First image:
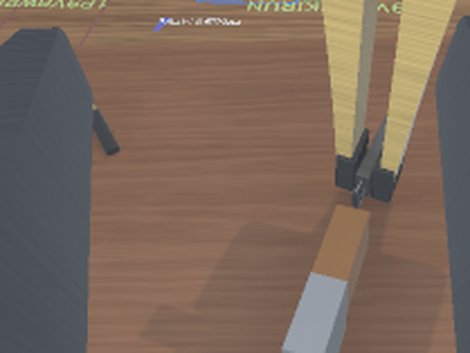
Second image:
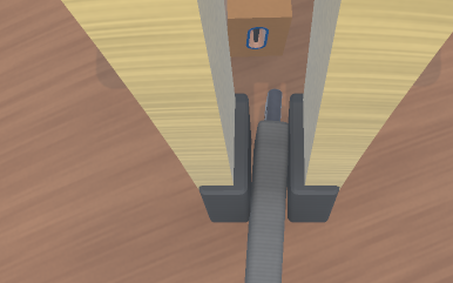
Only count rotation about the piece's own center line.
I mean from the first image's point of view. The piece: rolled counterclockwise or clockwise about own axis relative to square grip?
Counterclockwise

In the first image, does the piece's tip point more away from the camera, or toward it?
Toward
